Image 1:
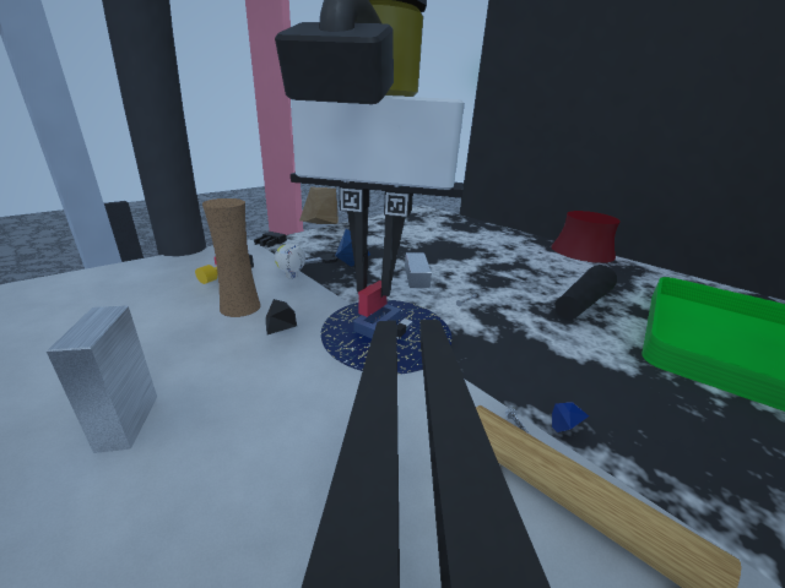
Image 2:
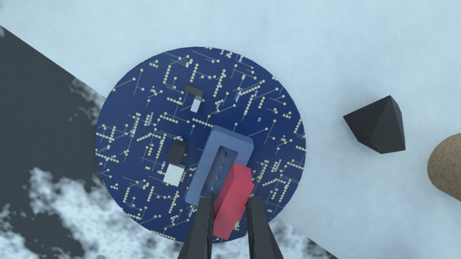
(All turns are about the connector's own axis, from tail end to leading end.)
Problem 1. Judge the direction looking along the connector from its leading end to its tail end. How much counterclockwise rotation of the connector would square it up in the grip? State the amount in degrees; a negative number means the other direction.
-23
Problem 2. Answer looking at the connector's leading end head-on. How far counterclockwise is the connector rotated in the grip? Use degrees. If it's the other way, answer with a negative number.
23
